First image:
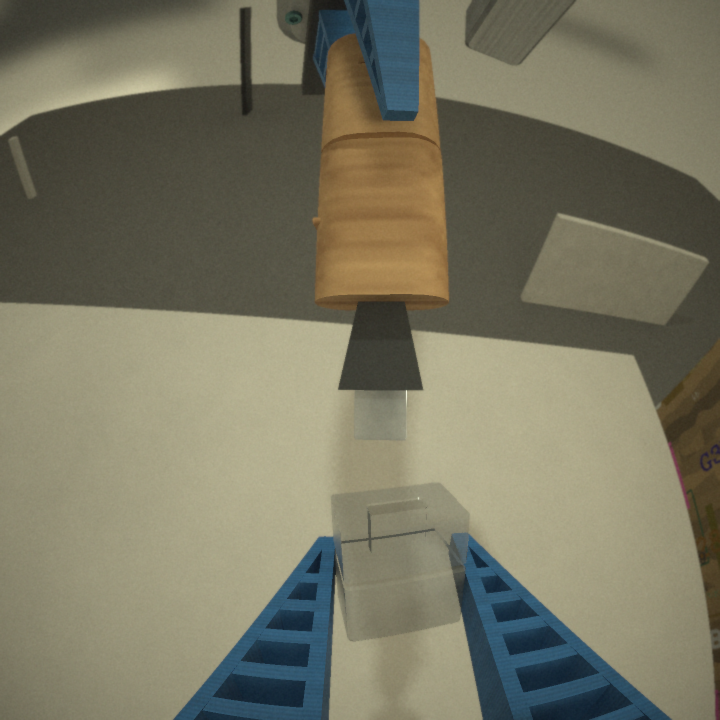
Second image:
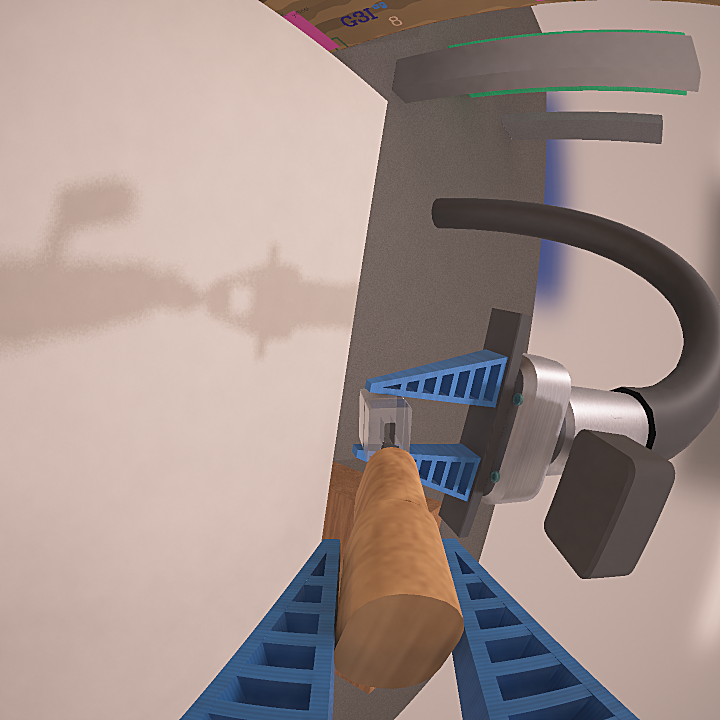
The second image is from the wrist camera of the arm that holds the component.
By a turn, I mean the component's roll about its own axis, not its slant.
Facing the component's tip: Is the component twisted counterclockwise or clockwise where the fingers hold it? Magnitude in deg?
16° counterclockwise

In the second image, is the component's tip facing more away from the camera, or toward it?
away

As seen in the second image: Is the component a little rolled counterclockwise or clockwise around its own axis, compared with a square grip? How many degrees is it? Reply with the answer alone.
16° clockwise

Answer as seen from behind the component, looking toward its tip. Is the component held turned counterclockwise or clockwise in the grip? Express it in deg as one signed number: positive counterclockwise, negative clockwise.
-16

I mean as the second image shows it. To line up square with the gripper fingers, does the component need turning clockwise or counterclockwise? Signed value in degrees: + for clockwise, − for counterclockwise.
-16
